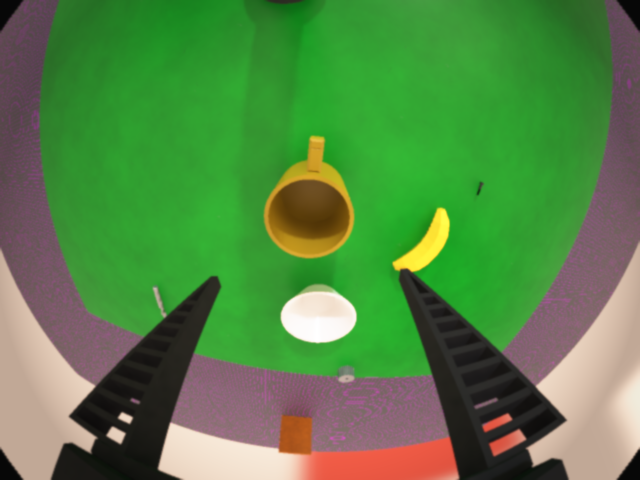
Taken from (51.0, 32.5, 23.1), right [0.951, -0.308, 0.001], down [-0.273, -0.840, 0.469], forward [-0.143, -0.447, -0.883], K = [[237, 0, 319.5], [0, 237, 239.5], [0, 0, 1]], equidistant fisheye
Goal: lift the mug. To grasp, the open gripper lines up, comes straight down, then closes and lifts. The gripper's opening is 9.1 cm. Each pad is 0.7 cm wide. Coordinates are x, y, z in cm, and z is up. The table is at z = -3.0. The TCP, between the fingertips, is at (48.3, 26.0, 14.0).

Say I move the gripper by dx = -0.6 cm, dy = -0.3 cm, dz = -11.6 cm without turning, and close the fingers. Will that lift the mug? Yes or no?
Yes
